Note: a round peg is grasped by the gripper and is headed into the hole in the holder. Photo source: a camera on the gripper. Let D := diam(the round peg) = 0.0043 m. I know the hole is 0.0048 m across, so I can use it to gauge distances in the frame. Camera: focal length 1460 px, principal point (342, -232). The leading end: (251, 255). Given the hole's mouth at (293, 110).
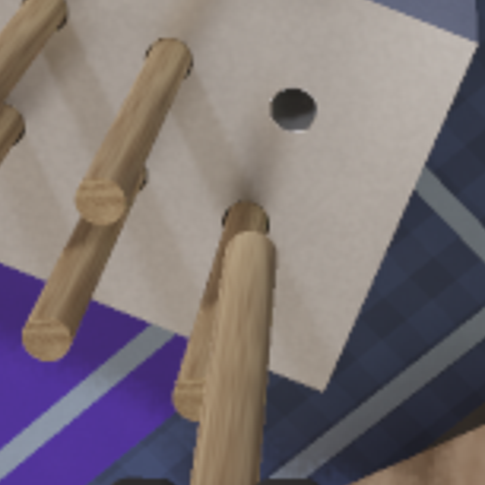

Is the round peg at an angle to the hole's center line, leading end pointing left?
yes
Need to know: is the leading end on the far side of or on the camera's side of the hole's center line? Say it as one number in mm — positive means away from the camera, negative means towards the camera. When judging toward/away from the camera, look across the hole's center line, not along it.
-2.2
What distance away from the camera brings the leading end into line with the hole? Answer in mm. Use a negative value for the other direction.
+2.2
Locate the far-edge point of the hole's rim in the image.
(287, 131)
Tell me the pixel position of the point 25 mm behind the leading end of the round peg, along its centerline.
(227, 459)
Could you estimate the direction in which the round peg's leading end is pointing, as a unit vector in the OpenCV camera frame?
[0.00, -0.19, 0.98]
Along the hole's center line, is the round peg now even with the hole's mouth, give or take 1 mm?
no
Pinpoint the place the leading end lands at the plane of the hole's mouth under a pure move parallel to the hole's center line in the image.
(294, 89)
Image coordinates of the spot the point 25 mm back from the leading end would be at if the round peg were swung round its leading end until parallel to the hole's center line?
(198, 458)
